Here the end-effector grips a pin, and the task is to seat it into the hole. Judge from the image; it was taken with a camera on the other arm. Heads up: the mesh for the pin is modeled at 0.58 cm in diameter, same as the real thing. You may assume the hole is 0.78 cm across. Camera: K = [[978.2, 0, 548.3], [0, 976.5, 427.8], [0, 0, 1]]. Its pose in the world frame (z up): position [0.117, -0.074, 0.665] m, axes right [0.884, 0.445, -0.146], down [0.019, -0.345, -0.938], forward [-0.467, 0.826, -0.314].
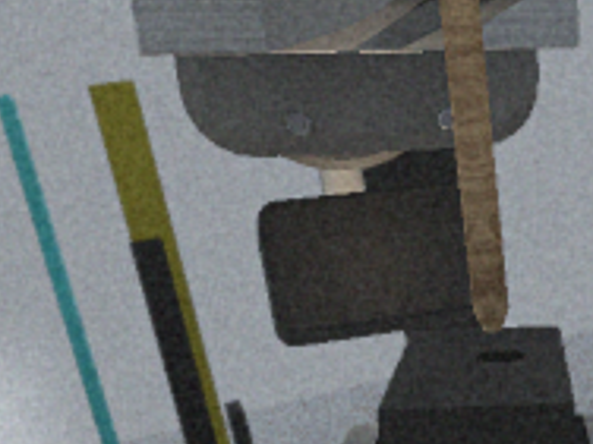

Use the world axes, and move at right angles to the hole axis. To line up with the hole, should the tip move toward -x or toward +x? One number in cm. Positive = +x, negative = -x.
+0.6
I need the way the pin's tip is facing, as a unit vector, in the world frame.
[-0.07, 0.00, -1.00]
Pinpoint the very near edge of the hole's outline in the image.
(501, 362)
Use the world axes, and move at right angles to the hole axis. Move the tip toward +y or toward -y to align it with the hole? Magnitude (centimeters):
-y, 0.9 cm
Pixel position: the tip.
(493, 330)
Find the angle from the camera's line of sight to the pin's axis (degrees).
76.0°
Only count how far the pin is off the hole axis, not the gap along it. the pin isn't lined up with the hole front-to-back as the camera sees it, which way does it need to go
forward, toward the camera
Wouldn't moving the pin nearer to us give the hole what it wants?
Yes
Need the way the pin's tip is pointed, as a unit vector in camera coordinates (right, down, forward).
[0.08, 0.94, 0.34]
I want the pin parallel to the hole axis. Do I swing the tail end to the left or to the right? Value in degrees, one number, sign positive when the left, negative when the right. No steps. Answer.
-2.9
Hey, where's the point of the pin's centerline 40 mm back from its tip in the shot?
(466, 70)
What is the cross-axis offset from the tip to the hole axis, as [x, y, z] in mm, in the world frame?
[6.3, -8.9, -0.2]
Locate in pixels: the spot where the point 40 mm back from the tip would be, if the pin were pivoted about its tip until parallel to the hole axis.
(479, 69)
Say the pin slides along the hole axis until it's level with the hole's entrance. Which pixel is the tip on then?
(493, 339)
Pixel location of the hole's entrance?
(500, 355)
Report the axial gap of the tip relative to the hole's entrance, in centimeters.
0.2 cm
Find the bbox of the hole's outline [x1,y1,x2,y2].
[475, 349, 525, 362]
